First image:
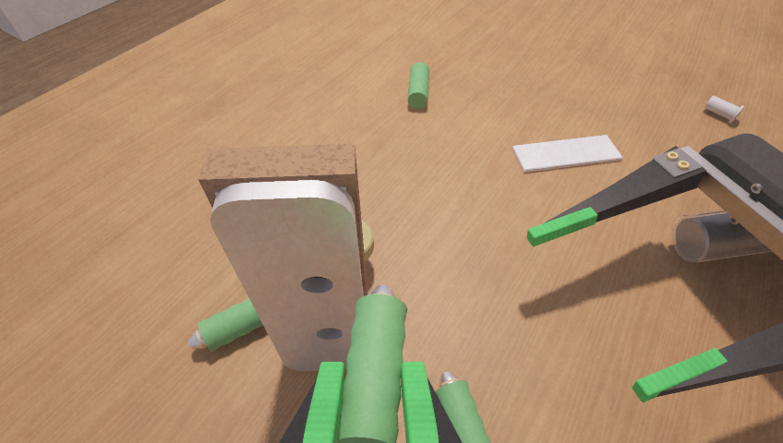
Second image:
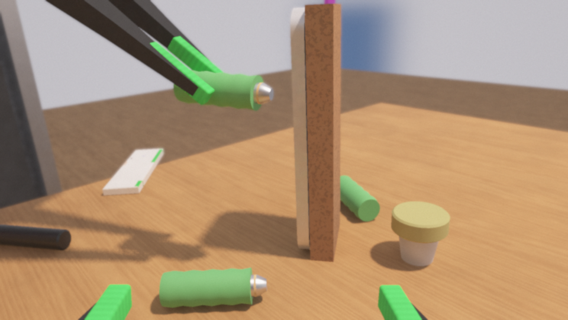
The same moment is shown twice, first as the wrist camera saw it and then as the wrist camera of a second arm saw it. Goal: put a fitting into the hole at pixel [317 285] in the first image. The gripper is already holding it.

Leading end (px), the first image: (383, 289)
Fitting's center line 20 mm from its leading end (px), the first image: (377, 344)
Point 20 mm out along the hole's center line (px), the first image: (314, 336)
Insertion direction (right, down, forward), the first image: [-0.07, -0.79, 0.61]
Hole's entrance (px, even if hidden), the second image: (298, 102)
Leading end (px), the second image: (271, 94)
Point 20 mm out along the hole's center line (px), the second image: (261, 102)
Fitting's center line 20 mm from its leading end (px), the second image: (233, 90)
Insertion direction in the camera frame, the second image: [0.98, 0.03, -0.21]
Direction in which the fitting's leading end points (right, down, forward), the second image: [0.94, 0.14, -0.32]
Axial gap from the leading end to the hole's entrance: 8.5 mm
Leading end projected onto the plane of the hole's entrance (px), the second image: (289, 94)
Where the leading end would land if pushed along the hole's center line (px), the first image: (382, 268)
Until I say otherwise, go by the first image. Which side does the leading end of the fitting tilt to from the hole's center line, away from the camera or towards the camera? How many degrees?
3° away
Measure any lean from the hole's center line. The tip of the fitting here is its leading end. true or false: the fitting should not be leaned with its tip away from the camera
true
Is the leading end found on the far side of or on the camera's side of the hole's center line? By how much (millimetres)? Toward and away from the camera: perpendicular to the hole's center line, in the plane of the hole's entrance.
10.7 mm to the camera's side
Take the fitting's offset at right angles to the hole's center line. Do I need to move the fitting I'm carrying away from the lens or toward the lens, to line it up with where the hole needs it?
I need to move it away from the lens.
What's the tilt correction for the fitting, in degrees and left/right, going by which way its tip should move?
8° left
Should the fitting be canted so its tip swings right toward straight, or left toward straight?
Left
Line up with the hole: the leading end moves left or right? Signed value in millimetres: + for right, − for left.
-23.1
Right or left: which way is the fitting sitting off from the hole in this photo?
right
